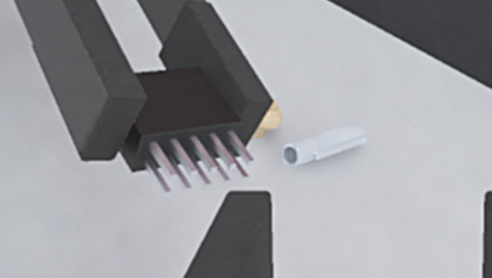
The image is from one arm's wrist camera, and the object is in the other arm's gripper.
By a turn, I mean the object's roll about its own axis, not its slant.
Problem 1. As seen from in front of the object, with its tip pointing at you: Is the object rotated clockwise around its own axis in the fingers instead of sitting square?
No
